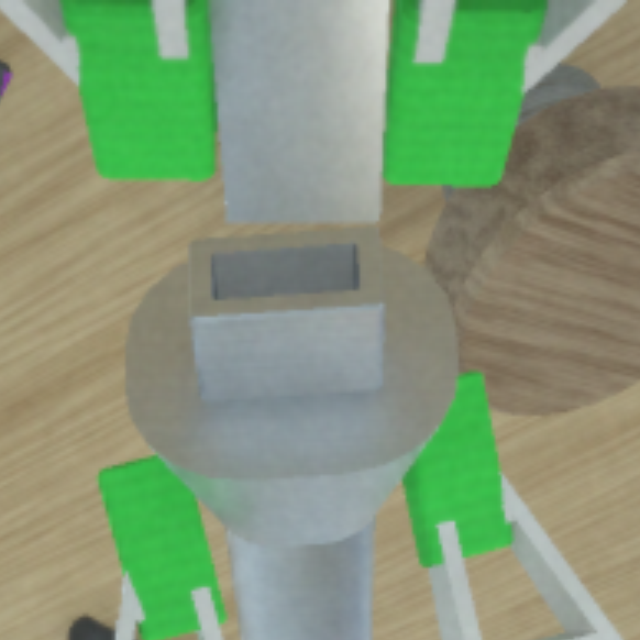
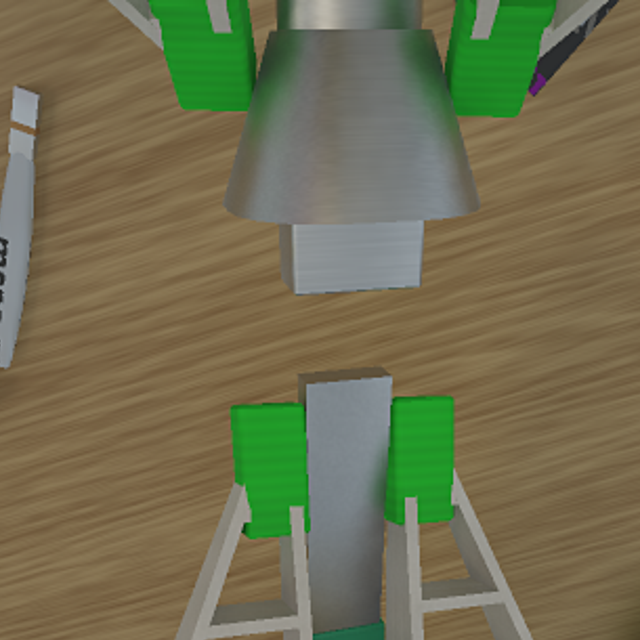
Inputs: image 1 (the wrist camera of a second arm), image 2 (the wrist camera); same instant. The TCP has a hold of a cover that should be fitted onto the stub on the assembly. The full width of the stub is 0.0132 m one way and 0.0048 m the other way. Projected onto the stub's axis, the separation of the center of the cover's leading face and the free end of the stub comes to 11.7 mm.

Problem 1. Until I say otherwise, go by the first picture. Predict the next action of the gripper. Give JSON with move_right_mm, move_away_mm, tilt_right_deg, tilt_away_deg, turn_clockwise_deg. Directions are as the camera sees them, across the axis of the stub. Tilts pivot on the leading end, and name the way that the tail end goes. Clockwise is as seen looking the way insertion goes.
{"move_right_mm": 1.9, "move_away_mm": -4.9, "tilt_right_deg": -1, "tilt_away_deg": -1, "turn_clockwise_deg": -4}
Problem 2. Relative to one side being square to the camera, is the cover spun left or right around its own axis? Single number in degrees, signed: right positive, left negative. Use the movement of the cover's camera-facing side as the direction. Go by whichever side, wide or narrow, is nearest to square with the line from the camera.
-1
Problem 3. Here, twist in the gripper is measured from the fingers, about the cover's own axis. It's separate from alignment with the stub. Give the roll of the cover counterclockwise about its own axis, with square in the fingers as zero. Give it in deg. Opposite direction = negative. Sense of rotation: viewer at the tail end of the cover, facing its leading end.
15
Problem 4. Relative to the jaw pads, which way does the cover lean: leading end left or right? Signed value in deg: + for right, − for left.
-1
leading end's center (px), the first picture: (284, 271)
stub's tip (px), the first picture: (303, 201)
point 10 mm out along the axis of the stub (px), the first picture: (305, 295)
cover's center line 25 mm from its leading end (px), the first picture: (295, 452)
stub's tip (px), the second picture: (344, 374)
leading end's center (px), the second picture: (350, 283)
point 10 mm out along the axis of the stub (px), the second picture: (345, 305)
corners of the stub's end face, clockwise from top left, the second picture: (297, 373), (381, 366), (392, 376), (306, 384)
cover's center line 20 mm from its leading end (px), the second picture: (350, 123)
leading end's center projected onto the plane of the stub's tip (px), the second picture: (348, 363)
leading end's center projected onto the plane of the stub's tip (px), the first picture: (280, 160)
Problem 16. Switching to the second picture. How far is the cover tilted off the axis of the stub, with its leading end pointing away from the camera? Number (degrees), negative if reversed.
0
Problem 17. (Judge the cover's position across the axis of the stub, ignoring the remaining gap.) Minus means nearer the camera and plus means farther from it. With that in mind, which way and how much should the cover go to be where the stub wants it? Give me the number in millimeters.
-5 mm
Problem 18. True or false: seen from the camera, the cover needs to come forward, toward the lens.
True
